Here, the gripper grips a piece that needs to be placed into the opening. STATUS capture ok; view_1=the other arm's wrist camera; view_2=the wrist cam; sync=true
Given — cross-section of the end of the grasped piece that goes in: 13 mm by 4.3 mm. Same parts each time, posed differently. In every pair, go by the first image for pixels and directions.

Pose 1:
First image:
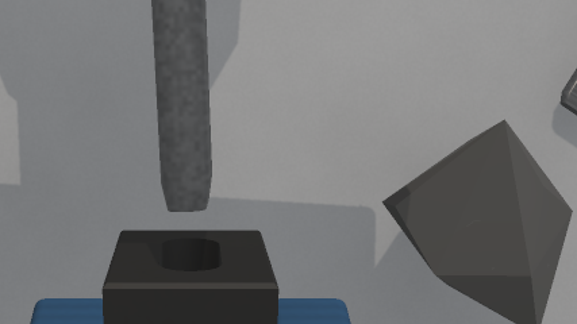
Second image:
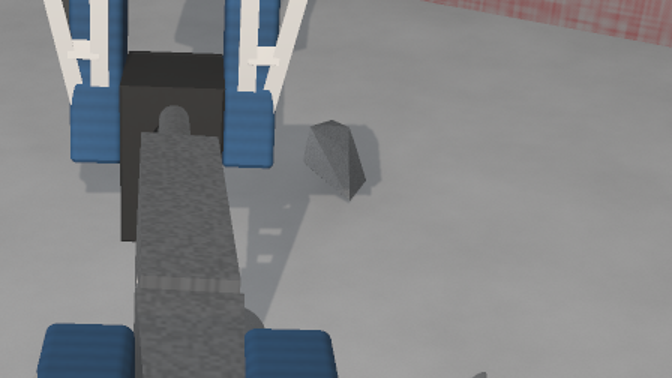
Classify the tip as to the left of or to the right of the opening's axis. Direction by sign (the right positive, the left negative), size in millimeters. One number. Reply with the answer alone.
-0.1
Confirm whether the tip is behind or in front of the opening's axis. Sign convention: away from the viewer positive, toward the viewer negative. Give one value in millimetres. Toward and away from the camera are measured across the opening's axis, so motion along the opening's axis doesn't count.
-5.6
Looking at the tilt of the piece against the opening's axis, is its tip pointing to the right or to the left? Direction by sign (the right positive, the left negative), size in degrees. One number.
2.6
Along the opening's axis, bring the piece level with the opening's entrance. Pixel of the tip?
(189, 266)
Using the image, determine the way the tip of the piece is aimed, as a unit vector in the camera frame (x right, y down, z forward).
[0.05, 0.96, 0.28]

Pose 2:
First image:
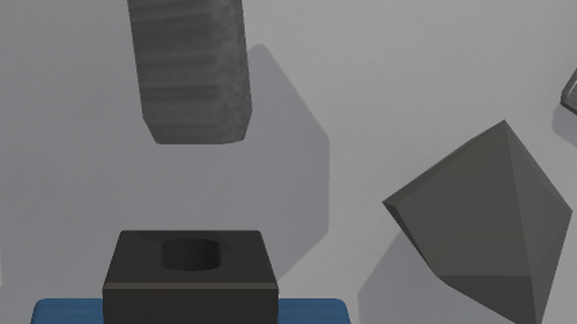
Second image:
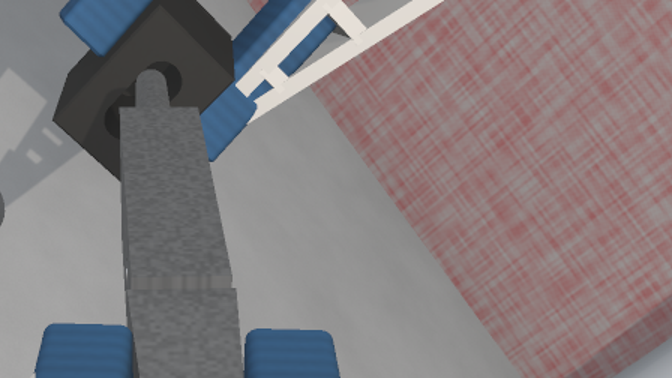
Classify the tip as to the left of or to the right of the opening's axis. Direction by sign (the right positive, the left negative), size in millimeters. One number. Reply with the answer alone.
0.8
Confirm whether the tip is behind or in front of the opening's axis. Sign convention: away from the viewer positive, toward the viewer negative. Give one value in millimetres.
-3.2
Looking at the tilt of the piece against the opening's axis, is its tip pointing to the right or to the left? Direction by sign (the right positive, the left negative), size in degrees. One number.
6.9
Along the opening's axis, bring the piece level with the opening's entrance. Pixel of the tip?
(198, 261)
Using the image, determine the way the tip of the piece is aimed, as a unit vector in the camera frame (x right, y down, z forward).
[0.12, 0.93, 0.35]

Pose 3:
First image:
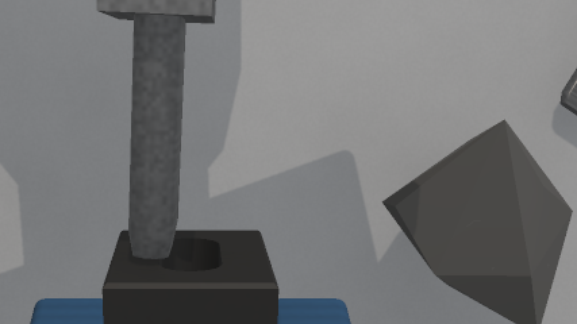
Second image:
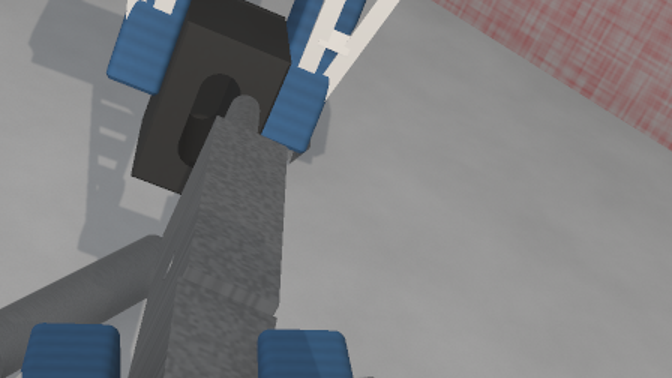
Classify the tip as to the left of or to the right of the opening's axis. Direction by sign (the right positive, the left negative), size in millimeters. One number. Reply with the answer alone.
-3.7
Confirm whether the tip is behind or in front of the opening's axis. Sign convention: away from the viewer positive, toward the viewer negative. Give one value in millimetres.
-0.4
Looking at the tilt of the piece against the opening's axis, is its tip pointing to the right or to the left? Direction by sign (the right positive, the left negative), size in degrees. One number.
-2.6
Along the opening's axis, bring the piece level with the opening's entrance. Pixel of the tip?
(153, 254)
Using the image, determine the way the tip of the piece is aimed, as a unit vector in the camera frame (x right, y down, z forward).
[-0.04, 0.95, 0.31]

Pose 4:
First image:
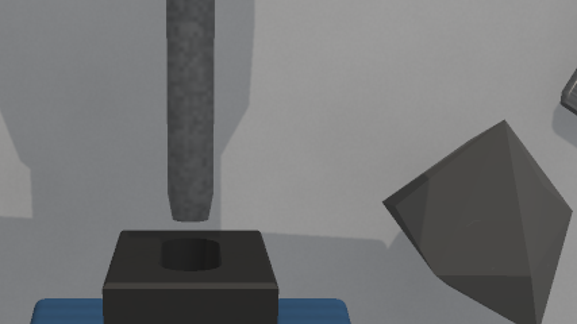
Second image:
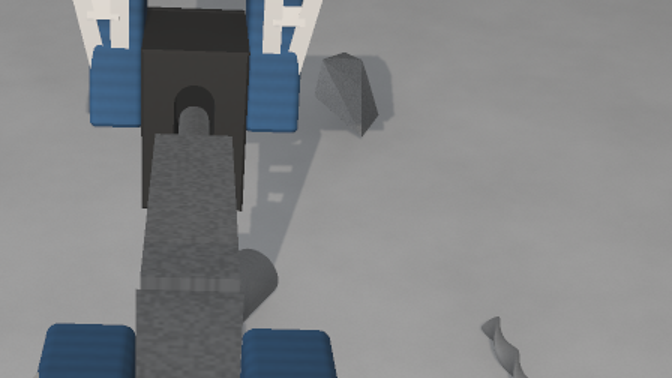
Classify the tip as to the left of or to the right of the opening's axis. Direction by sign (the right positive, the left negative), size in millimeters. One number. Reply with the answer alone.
0.0
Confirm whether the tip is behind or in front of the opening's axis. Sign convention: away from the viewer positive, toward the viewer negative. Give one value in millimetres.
0.0
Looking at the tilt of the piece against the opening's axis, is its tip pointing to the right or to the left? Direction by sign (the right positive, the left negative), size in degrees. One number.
0.0
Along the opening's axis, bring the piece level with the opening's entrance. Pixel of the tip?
(190, 253)
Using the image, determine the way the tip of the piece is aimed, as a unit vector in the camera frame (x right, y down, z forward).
[0.00, 0.94, 0.35]
